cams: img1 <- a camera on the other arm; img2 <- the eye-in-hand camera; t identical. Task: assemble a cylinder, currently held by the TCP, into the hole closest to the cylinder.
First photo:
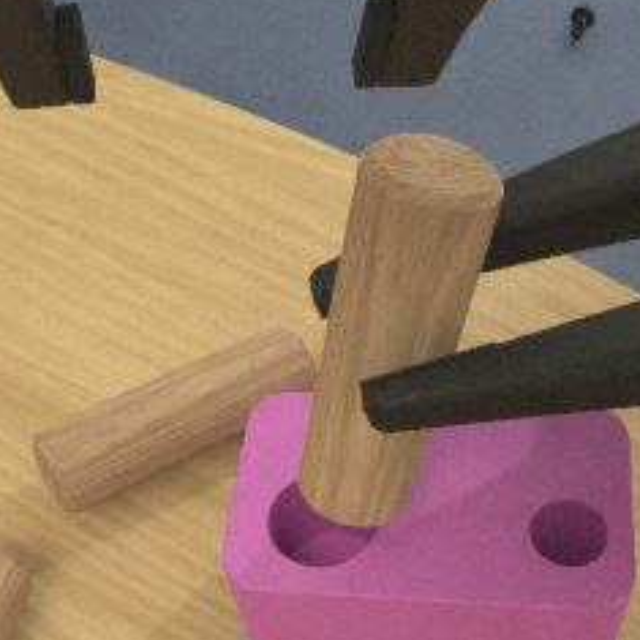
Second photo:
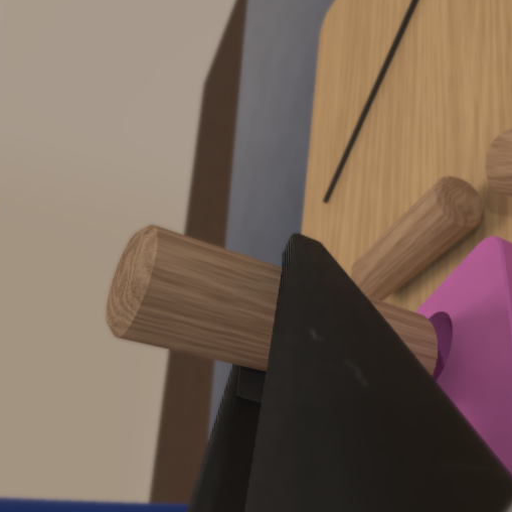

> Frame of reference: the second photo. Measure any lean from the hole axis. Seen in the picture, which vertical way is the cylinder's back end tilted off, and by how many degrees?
Down, 3.4°
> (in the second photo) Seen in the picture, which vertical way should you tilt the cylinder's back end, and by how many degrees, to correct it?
Up, 3.4°
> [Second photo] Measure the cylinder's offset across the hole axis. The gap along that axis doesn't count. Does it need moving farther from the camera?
Yes.
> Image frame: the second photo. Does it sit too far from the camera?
No.
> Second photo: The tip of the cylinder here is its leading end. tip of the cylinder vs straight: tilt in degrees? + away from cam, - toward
+16.7°
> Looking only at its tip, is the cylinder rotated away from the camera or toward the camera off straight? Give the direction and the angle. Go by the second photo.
Away from the camera, 16.7°
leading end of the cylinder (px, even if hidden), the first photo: (352, 489)
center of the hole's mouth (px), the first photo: (322, 518)
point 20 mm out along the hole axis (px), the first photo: (312, 465)
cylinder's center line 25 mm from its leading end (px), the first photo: (374, 403)
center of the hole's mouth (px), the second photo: (429, 351)
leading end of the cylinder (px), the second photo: (411, 357)
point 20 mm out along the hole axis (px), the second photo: (367, 328)
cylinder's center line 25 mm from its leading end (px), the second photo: (338, 337)
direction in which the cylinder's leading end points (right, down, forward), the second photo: [0.80, 0.30, 0.52]
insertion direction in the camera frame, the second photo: [0.90, 0.36, 0.24]
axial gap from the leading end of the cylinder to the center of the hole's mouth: 7 mm
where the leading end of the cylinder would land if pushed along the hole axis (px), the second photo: (435, 366)
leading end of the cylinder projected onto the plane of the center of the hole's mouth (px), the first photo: (355, 509)
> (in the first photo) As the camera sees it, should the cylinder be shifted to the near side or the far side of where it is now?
the near side
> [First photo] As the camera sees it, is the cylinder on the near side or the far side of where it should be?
the far side
